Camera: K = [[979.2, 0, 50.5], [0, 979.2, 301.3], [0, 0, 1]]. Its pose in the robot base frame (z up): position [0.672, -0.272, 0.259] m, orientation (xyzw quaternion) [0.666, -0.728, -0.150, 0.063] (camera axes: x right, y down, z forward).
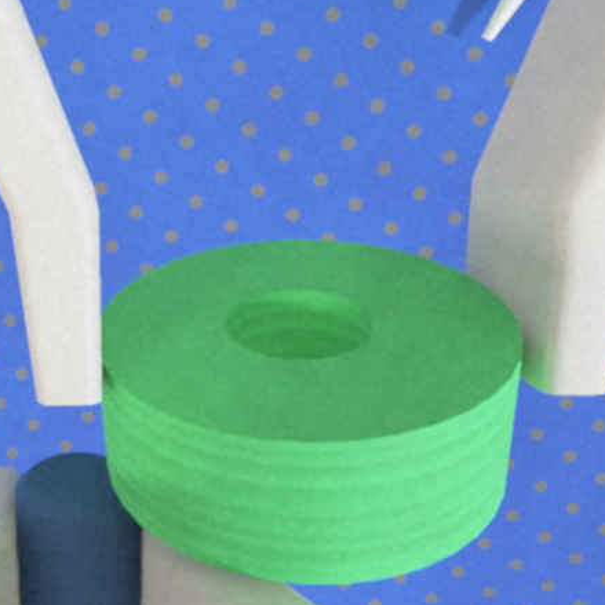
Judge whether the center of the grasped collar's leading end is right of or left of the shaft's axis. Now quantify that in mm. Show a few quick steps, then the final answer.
Leading end at (297, 450), shaft at (77, 476)
Gap along the axis ≈ 3.1 mm
Pushed straight on, it lands at (295, 476)
Its miss has a component of 217.9 px right
Scale that way ≈ 9.26 px/mm
Offset = 217.9 / 9.26 = 23.5 mm
Final answer: 23.5 mm right
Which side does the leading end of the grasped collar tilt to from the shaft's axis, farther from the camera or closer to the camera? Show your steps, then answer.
If it were straight, the grasped collar would be seen about 62° from end-on
It's seen about 54° from end-on
Its tail end leans 62 - 54 = 8° closer to the camera, so its leading end points farther from the camera
Final answer: Farther
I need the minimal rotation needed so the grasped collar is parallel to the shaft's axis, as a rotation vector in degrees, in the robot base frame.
[1, 8, -4]
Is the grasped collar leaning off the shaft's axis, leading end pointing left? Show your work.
Leading end at (297, 450)
10 mm back along its center line: (297, 371)
If it were straight, that would be at (302, 365)
The difference has a component of 5.9 px left
At about 9.93 px/mm, that's 5.9 / 9.93 = 0.6 mm
Its tail end leans asin(0.6 / 10) = 3° that way, so its leading end points right
Final answer: No
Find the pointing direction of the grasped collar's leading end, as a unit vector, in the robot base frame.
[-0.98, 0.02, -0.17]
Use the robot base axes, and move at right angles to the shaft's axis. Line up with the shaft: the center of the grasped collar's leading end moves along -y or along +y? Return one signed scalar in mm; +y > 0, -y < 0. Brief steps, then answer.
Move right ≈ -23.5 mm, along [-0.08, -1.00, 0.03]
Move farther from the camera ≈ -2.2 mm, along [0.04, -0.04, -1.00]
y: -23.5 × -1.0 + -2.2 × -0.04 = 23.6 mm
Final answer: 23.6
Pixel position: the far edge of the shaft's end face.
(83, 452)
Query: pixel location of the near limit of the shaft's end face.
(71, 503)
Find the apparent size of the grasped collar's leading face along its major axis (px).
397
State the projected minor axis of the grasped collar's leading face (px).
231
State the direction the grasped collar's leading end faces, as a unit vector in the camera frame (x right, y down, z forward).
[0.11, 0.89, 0.45]
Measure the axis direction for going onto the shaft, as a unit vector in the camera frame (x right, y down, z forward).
[0.03, 0.94, 0.34]
